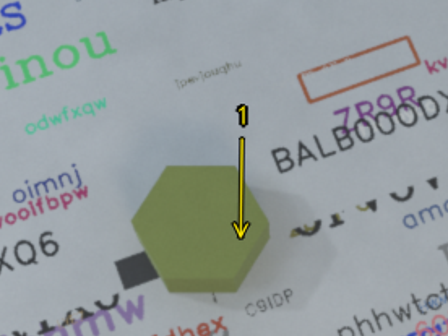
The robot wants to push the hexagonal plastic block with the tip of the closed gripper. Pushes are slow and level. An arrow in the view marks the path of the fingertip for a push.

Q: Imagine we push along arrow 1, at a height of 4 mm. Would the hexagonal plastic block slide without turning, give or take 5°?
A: No.
